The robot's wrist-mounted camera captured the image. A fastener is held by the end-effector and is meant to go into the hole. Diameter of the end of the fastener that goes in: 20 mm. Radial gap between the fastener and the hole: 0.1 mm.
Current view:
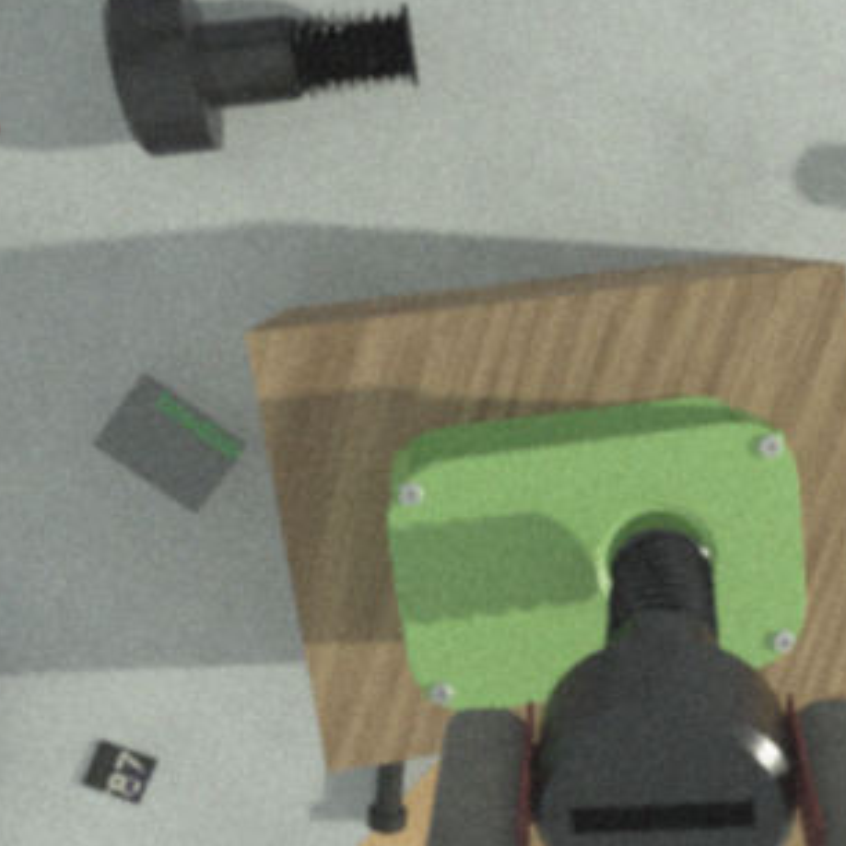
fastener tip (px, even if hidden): [661, 570]
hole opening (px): [657, 562]
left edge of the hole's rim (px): [606, 564]
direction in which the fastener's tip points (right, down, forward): [0.04, -0.50, 0.86]
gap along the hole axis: 9.5 mm
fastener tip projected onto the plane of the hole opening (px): [652, 557]
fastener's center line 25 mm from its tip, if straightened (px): [689, 612]
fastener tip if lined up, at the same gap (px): [666, 575]

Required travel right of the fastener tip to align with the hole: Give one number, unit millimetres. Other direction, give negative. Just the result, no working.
1.0

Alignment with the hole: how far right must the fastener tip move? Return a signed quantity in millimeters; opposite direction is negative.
1.0

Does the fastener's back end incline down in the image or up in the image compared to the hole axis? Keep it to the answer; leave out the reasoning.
down

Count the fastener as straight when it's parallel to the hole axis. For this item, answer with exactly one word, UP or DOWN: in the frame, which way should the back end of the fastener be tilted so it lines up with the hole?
UP

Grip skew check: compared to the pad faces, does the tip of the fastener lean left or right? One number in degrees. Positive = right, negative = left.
3
